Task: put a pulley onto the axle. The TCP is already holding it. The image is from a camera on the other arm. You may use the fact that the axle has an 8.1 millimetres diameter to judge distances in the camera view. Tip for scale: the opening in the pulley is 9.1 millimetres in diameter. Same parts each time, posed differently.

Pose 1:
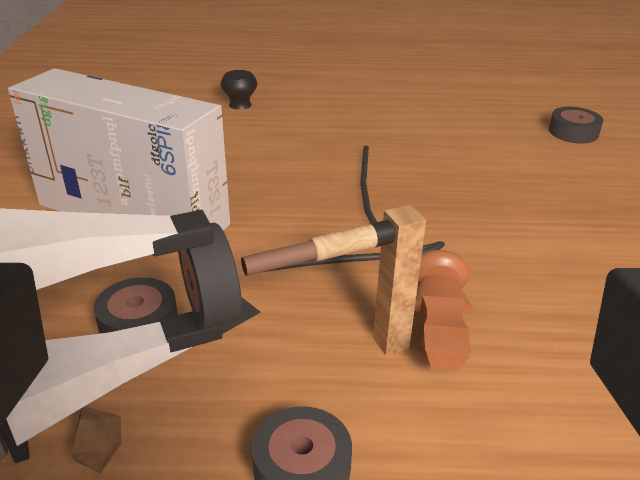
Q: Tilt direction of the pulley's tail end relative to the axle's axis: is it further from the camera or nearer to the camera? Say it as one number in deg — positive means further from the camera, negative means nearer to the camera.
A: 0
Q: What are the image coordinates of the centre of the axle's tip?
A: (244, 266)

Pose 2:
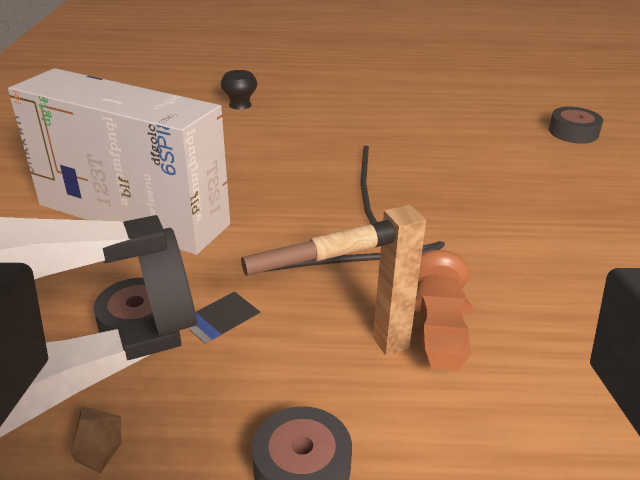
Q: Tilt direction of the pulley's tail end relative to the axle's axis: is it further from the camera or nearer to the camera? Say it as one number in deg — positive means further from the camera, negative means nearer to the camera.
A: +5
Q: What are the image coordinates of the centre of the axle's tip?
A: (244, 266)
